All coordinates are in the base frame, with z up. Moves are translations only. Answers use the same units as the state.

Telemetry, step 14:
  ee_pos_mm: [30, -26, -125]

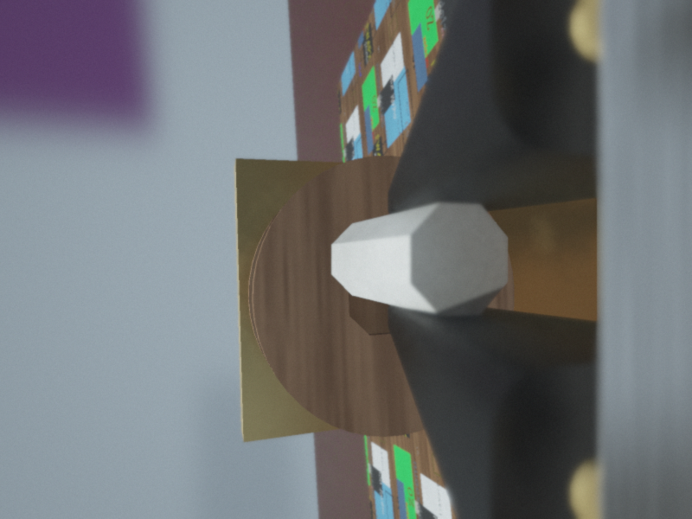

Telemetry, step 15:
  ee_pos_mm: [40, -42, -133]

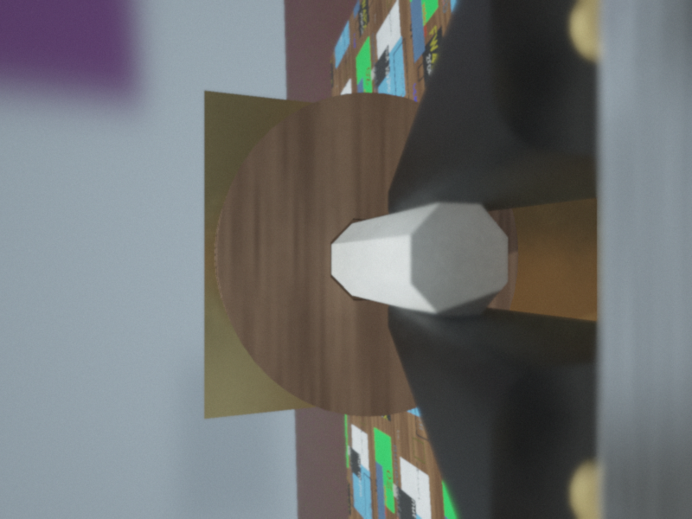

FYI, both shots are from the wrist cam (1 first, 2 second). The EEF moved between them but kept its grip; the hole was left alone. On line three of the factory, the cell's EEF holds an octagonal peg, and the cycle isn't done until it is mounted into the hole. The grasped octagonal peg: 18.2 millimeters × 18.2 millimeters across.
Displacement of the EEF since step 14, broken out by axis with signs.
[10, -16, -8]
